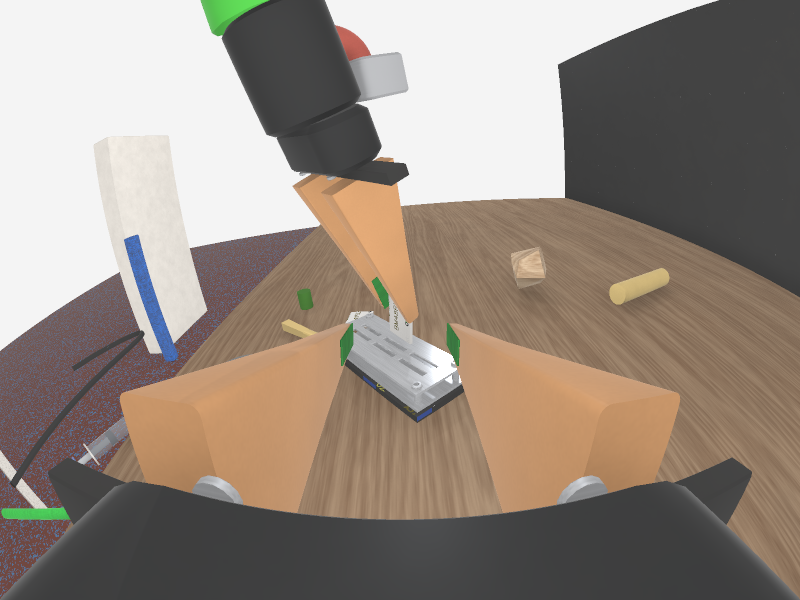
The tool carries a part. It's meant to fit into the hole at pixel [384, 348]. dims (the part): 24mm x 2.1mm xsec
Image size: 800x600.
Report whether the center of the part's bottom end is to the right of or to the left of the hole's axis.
right

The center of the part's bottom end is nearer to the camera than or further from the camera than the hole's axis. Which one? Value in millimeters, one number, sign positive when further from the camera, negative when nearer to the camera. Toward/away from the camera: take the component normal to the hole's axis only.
7

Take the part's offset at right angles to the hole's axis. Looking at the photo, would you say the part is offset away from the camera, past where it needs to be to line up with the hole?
Yes

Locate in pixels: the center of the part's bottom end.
[400, 337]

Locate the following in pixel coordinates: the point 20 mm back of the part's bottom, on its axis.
[400, 314]

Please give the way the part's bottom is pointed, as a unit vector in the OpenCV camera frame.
[0.02, 0.87, 0.48]

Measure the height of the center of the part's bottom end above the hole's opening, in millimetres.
4 mm

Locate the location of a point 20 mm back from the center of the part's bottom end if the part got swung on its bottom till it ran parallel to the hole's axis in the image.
[398, 313]

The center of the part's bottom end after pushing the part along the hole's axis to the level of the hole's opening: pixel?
[401, 341]
